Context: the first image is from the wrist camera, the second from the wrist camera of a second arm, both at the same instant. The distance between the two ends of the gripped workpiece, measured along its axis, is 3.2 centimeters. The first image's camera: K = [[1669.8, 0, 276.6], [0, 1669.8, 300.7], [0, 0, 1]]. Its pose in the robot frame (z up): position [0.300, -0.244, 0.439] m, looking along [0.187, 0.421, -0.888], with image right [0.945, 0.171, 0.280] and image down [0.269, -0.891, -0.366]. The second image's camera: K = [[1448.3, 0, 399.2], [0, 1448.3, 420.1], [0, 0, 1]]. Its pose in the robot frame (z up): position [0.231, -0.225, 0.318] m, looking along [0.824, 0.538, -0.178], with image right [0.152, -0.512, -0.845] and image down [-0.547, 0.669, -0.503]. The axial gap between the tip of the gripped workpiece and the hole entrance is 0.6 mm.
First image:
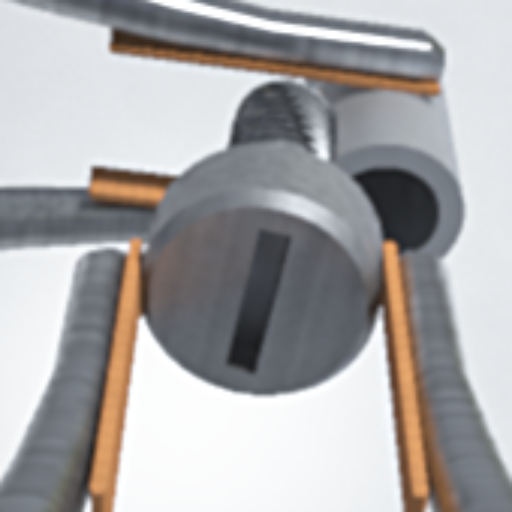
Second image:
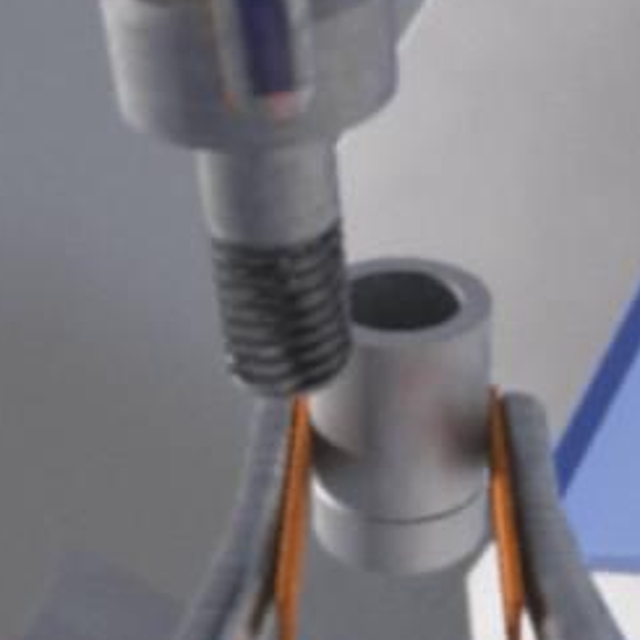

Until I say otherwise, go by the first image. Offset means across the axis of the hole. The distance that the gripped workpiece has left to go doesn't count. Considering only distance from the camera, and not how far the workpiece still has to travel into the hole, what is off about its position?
It is too close to the camera
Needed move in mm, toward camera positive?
-10.9 mm
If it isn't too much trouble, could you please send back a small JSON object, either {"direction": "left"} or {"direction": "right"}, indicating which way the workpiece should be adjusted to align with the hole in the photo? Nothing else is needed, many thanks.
{"direction": "right"}
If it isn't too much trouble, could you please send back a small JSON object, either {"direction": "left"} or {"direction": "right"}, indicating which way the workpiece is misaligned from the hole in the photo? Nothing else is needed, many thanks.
{"direction": "left"}
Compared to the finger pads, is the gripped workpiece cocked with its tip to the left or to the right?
Right
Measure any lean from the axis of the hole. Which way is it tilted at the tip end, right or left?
right
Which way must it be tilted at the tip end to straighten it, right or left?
left
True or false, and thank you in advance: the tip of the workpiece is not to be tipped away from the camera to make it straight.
True
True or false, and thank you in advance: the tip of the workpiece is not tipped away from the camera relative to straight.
False
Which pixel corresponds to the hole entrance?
(383, 215)
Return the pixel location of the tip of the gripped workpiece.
(285, 125)
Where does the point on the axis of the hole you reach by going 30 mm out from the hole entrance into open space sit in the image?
(402, 406)
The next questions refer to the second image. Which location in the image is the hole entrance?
(399, 299)
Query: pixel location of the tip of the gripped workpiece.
(291, 363)
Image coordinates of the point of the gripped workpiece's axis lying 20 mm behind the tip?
(264, 131)
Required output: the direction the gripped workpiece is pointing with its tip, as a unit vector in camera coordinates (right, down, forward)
[0.05, 0.79, 0.62]
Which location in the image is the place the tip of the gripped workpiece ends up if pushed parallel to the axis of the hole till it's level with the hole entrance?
(292, 370)
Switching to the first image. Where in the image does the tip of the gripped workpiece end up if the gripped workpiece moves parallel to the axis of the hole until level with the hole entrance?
(285, 122)
